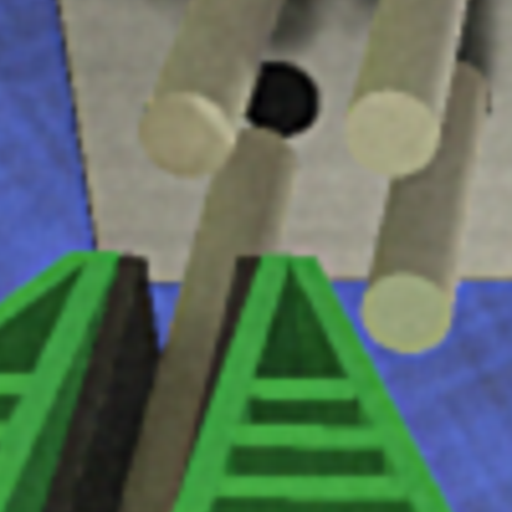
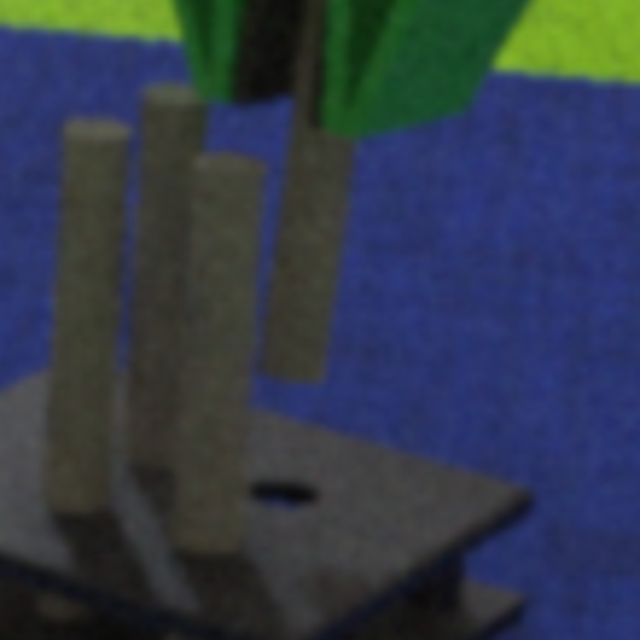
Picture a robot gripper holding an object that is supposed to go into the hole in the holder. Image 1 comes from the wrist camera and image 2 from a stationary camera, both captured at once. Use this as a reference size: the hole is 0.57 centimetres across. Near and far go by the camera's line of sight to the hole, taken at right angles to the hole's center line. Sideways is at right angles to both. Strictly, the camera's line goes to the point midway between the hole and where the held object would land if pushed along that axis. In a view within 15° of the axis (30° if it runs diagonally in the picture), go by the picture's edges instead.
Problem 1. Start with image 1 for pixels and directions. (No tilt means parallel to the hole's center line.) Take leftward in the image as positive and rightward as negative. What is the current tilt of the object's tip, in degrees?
2°
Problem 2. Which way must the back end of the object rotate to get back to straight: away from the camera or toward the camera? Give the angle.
Toward the camera, 7°
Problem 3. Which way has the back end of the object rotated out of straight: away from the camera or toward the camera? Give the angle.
Away from the camera, 7°
